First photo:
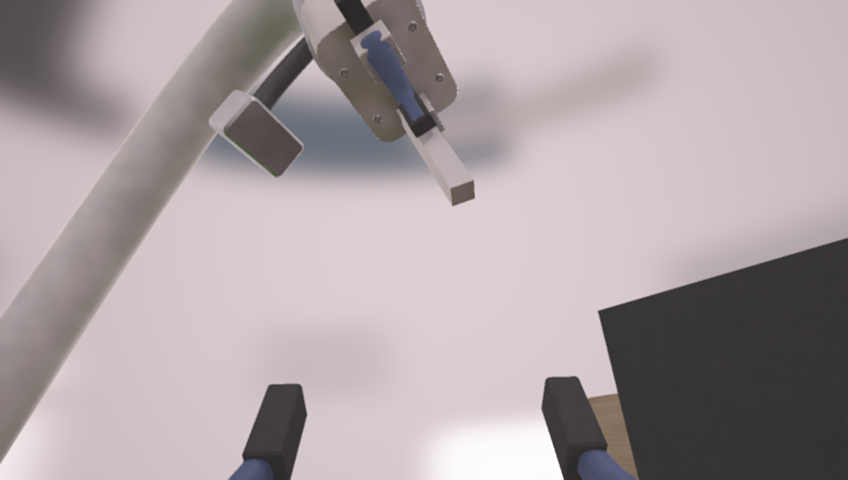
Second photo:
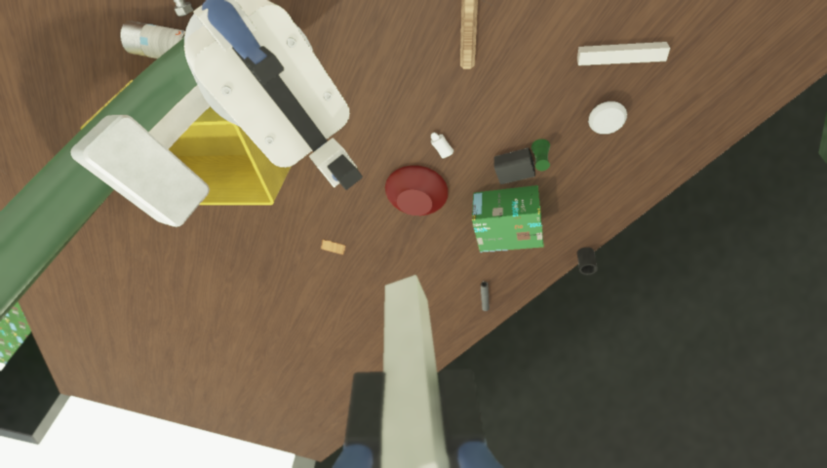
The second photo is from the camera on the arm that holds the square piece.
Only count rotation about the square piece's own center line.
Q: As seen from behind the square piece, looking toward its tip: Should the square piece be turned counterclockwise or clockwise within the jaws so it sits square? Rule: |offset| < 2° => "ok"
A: clockwise

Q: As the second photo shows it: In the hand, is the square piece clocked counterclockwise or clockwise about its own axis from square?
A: counterclockwise
